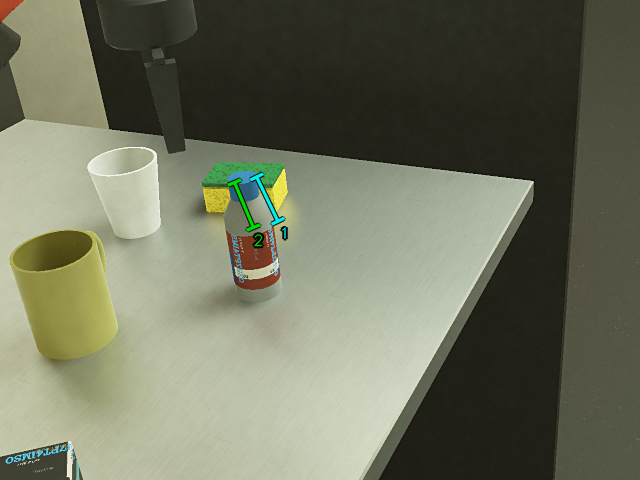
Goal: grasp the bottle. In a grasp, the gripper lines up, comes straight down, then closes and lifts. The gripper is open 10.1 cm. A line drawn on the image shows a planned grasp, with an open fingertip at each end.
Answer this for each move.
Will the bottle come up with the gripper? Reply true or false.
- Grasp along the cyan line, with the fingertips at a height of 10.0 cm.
false
